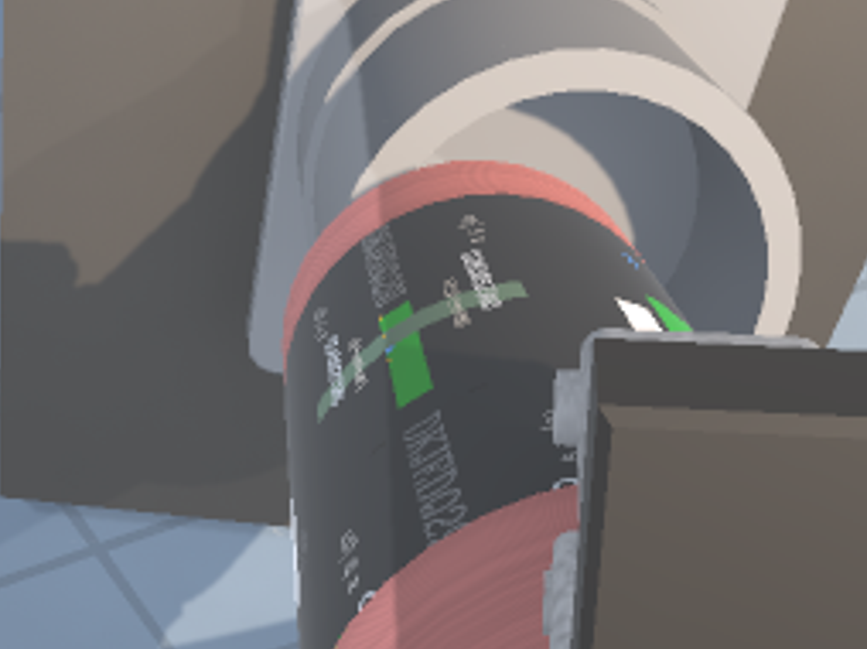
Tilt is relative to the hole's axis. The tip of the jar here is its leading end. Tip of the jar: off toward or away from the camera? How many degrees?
Away, 3°
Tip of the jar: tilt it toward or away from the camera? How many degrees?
Toward, 3°
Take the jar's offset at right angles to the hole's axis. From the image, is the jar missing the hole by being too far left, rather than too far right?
Yes
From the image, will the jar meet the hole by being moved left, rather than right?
No
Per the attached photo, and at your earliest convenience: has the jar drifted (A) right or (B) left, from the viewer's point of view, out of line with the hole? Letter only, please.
B
